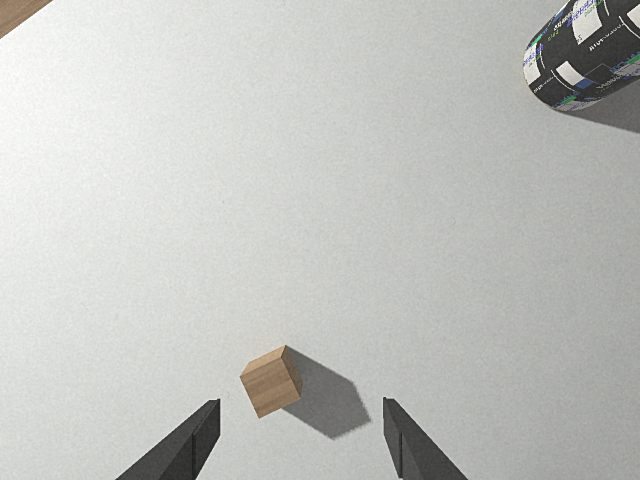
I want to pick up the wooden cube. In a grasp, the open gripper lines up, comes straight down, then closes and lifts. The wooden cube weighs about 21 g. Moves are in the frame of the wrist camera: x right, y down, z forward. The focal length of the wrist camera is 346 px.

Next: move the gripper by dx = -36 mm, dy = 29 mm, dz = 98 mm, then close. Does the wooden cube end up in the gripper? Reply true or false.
true
